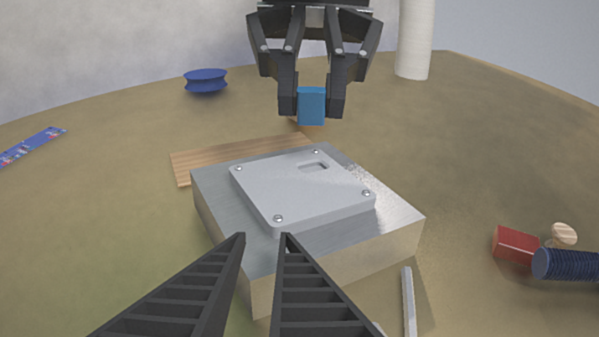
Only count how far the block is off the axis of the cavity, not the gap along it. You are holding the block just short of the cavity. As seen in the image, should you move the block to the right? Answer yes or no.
Yes

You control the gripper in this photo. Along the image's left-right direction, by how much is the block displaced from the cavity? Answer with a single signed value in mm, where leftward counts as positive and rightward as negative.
+3 mm

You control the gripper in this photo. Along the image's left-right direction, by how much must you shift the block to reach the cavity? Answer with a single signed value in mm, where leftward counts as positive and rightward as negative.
-3 mm

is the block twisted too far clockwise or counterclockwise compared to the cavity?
clockwise

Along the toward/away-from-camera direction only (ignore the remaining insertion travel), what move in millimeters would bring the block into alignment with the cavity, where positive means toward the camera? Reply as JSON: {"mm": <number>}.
{"mm": 4}
